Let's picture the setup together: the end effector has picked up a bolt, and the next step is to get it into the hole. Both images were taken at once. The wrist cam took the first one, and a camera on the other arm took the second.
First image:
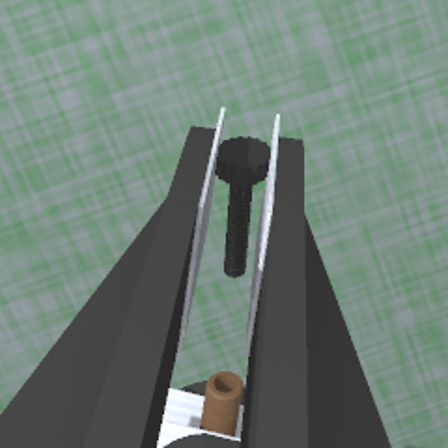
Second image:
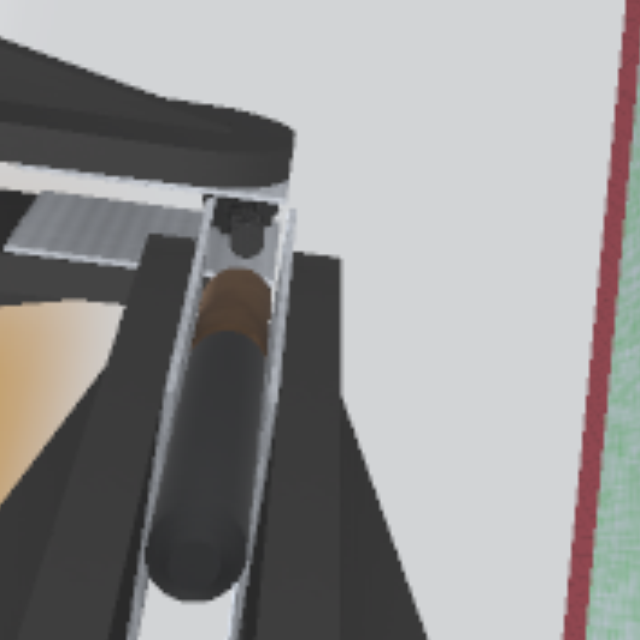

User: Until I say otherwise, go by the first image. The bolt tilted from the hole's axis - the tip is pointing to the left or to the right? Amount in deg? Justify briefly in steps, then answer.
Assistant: Tip at (234, 270)
20 mm back along its center line: (242, 172)
If it were straight, that would be at (250, 168)
The difference has a component of 7.9 px to the left
At about 5.87 px/mm, that's 7.9 / 5.87 = 1.3 mm
Its tail end leans asin(1.3 / 20) = 4° that way, so its tip points to the right
Answer: Right, 4°
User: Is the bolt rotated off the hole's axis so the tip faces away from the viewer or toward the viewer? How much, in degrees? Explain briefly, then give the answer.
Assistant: If it were straight, the bolt would be seen about 54° from end-on
It's seen about 50° from end-on
Its tail end leans 54 - 50 = 4° toward the viewer, so its tip points away from the viewer
Answer: Away, 4°
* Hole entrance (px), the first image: (225, 383)
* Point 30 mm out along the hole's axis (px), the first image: (248, 238)
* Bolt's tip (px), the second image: (247, 241)
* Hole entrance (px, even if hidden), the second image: (236, 300)
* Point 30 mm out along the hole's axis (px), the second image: (251, 210)
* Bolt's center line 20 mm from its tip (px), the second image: (242, 201)
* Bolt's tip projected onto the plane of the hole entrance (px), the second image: (235, 315)
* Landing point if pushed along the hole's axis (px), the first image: (217, 382)
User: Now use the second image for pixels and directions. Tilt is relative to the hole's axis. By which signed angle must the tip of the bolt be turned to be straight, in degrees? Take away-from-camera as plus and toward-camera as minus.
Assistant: +4°
